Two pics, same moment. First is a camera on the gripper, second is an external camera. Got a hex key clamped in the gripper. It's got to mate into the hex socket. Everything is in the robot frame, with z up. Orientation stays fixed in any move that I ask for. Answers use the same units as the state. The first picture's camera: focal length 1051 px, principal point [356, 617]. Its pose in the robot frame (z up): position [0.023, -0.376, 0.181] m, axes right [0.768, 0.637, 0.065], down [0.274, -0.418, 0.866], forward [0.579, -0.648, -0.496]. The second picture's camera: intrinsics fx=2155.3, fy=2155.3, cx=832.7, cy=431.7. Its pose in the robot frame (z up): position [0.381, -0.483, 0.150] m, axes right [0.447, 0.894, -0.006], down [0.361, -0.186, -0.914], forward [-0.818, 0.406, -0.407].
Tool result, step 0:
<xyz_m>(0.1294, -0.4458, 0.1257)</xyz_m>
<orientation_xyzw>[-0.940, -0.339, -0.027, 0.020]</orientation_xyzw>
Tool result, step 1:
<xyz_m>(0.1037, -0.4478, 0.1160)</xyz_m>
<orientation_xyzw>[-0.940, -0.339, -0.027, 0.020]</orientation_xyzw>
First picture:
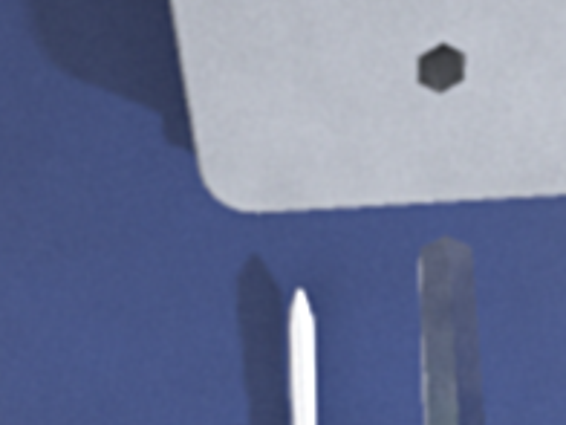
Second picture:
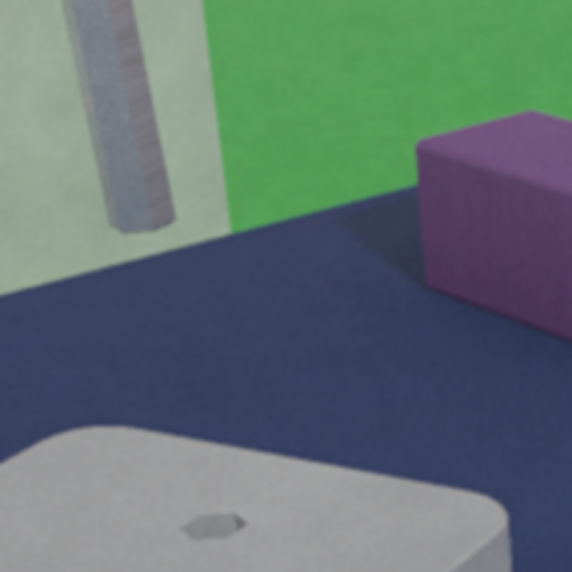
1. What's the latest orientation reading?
[-0.940, -0.339, -0.027, 0.020]
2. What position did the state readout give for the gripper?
(0.1037, -0.4478, 0.1160)
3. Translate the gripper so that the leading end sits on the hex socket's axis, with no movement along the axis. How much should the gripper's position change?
(0.0024, 0.0032, 0.0000)
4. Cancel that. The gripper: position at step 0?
(0.1294, -0.4458, 0.1257)
